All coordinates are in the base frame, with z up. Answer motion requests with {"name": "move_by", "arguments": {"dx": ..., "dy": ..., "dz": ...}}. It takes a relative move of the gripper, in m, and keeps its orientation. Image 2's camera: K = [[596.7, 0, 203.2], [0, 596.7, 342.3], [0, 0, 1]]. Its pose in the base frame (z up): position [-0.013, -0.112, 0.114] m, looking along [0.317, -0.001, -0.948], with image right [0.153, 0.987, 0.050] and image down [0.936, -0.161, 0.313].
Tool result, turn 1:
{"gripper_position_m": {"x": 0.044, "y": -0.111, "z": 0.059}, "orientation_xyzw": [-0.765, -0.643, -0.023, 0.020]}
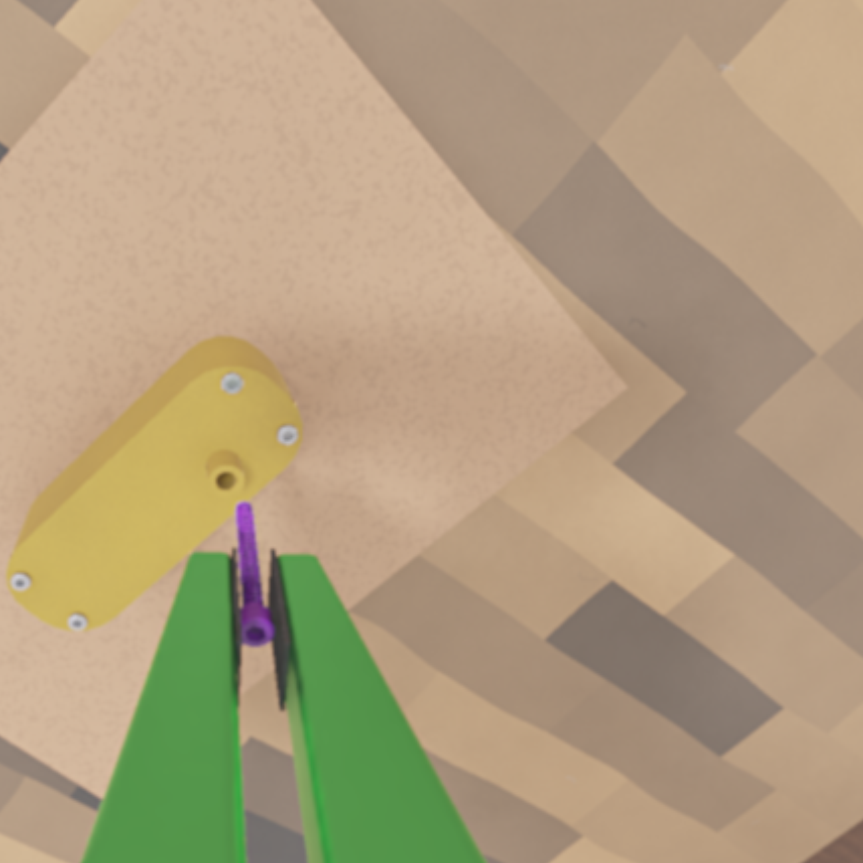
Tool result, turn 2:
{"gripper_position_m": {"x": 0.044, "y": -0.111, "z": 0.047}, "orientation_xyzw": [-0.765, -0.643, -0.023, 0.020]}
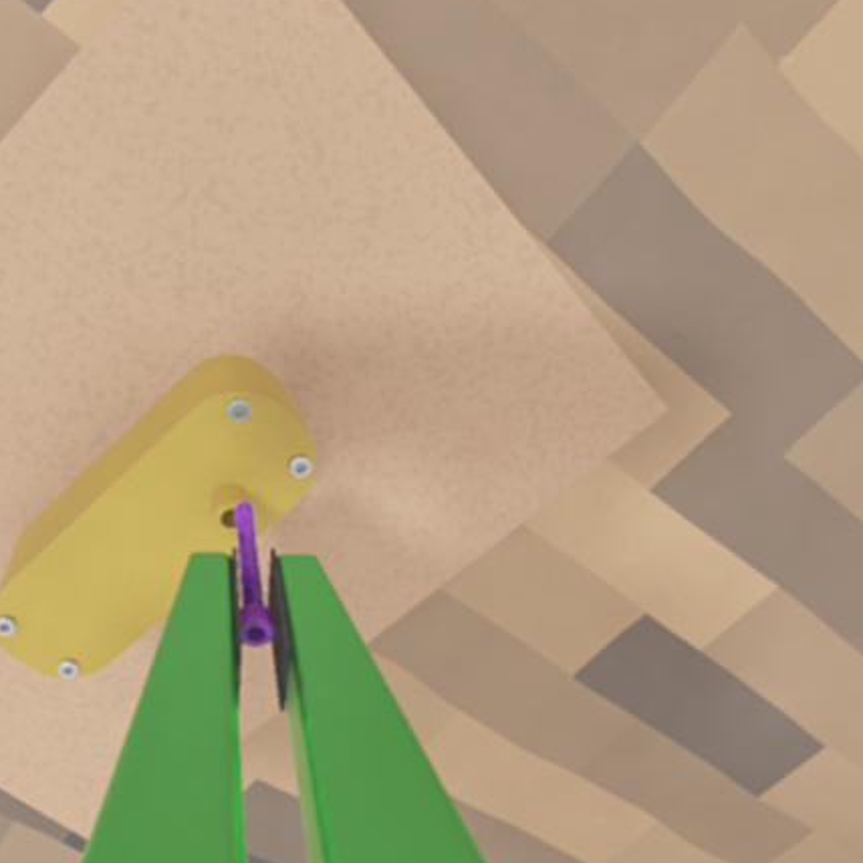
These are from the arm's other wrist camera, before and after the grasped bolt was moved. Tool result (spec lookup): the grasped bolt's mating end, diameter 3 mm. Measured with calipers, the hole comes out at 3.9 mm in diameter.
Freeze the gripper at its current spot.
{"name": "move_by", "arguments": {"dx": 0.000, "dy": 0.000, "dz": 0.000}}
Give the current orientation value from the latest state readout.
[-0.765, -0.643, -0.023, 0.020]
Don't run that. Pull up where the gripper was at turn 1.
{"x": 0.044, "y": -0.111, "z": 0.059}
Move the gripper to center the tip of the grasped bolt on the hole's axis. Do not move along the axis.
{"name": "move_by", "arguments": {"dx": 0.002, "dy": -0.002, "dz": 0.000}}
